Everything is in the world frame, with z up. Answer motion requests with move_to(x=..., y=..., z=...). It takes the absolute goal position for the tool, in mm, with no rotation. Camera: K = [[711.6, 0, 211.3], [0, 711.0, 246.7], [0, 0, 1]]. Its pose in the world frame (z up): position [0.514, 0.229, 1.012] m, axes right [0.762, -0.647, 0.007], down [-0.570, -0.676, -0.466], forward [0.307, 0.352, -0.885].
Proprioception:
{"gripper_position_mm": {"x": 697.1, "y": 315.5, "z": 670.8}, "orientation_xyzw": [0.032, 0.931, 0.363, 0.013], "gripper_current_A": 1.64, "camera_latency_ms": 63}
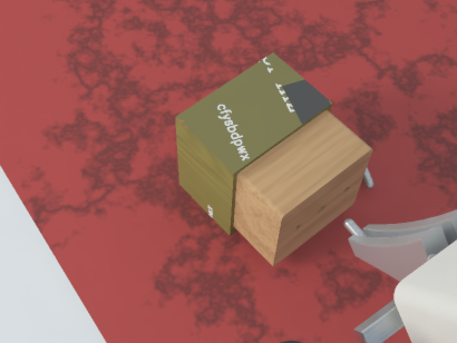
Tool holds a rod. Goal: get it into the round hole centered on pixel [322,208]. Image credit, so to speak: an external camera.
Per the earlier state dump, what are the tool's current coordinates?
{"x": 697.1, "y": 315.5, "z": 670.8}
